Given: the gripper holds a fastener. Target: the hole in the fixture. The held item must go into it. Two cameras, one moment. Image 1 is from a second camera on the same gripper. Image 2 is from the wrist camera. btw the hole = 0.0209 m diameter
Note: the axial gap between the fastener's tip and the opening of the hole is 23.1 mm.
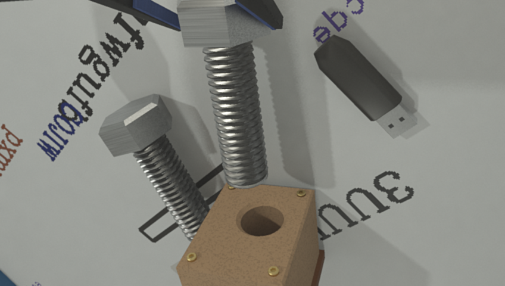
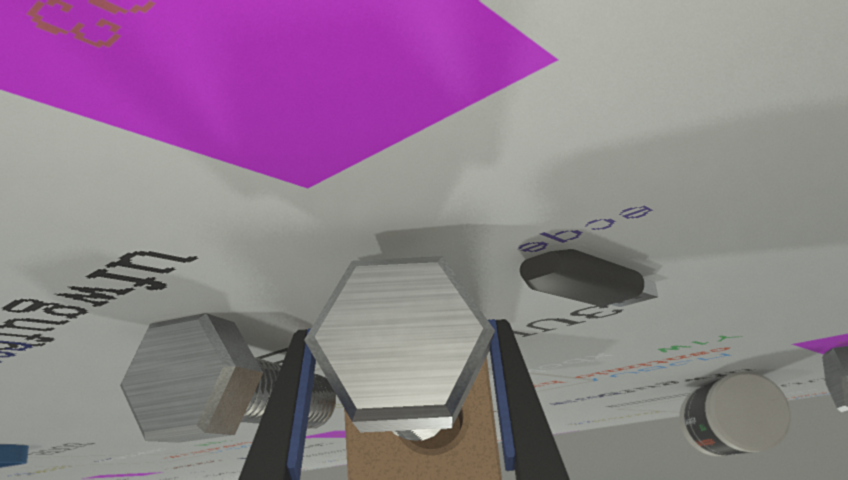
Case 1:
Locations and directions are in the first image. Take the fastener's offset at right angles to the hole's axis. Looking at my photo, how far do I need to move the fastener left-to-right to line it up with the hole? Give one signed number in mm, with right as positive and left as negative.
+3.4 mm

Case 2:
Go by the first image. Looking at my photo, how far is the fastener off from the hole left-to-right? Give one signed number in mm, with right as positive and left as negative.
-3.4 mm

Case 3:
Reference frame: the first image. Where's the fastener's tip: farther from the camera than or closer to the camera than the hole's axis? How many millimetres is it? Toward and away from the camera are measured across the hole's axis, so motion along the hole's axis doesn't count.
Farther, 2.1 mm

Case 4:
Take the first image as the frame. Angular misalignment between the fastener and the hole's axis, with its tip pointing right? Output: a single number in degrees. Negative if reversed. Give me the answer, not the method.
-1

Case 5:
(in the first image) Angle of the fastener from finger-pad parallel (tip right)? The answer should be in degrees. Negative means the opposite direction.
0

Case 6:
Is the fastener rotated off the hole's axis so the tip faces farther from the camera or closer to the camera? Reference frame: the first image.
Closer

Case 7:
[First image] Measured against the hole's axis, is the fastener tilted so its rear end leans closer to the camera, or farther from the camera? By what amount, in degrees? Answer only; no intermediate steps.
Farther, 3 degrees
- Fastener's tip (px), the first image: (247, 177)
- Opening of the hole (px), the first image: (261, 217)
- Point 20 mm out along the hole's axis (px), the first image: (256, 184)
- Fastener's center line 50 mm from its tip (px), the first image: (231, 70)
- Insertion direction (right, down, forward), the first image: [0.14, 0.84, 0.53]
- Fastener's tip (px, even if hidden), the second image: (416, 406)
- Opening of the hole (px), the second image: (431, 415)
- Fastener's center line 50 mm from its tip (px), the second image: (407, 368)
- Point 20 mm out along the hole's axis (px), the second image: (430, 408)
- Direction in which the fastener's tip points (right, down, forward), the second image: [0.03, 0.39, 0.92]
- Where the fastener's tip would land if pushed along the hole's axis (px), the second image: (418, 414)
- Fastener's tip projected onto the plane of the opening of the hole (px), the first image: (253, 215)
